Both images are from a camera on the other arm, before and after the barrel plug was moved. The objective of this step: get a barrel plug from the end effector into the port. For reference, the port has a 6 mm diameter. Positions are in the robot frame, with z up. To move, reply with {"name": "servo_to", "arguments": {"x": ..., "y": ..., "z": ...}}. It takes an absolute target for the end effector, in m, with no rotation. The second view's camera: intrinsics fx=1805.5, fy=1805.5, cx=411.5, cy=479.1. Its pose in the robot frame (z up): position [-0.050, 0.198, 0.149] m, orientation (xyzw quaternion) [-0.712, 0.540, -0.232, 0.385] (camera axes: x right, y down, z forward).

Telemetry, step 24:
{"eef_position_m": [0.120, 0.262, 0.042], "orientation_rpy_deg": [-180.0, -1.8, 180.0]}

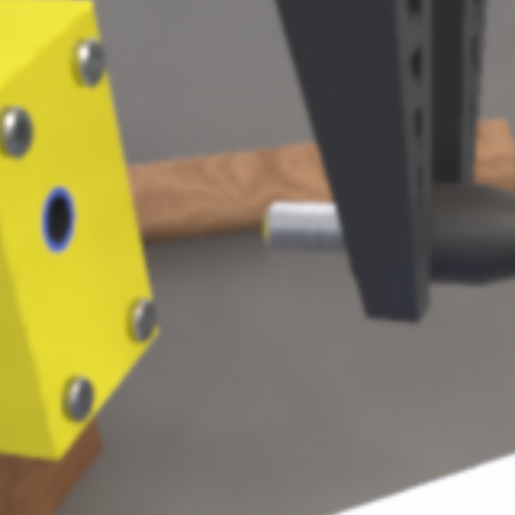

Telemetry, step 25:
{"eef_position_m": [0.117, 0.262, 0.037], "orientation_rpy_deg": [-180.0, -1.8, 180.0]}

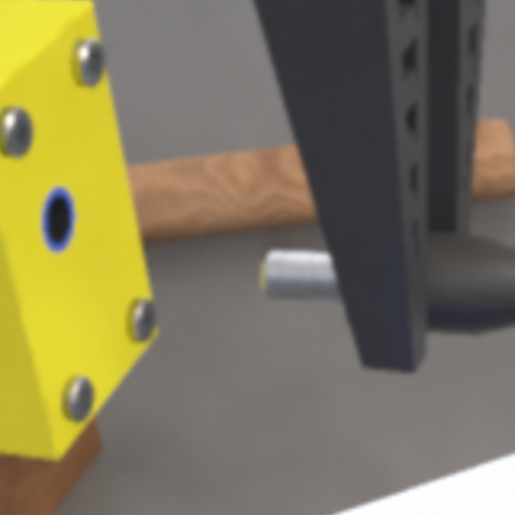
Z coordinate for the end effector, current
0.037

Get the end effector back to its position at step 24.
{"name": "servo_to", "arguments": {"x": 0.120, "y": 0.262, "z": 0.042}}

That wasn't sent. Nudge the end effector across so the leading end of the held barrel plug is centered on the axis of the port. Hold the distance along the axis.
{"name": "servo_to", "arguments": {"x": 0.116, "y": 0.262, "z": 0.043}}
